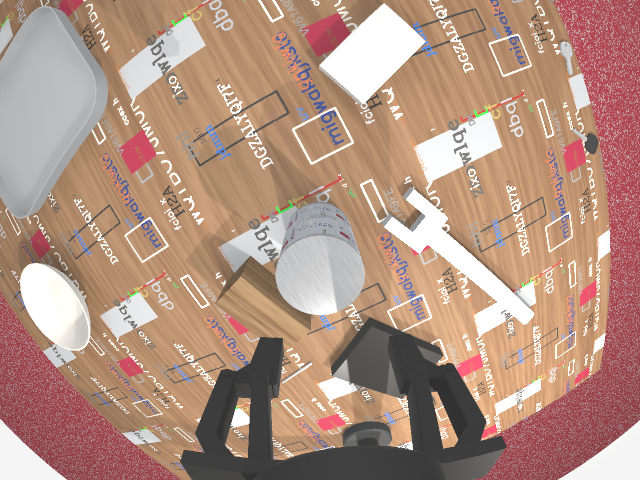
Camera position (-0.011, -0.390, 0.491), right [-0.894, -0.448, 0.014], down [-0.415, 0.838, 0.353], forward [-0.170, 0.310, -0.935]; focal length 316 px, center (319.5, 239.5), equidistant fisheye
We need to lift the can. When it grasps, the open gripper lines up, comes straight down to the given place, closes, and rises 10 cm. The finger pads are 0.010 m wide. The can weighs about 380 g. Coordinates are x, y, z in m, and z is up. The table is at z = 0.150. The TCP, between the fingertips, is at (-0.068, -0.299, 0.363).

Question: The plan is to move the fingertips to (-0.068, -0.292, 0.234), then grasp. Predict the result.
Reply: A finger hits the can on the way in.
